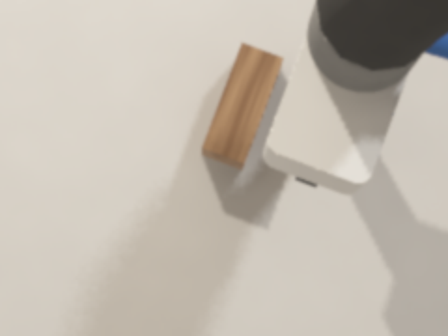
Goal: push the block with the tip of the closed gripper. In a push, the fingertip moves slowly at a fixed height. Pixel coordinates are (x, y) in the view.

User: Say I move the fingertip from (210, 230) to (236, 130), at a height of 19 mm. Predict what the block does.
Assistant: It slides along with almost no turn.

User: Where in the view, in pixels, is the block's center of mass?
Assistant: (242, 107)

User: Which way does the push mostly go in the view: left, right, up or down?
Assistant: up
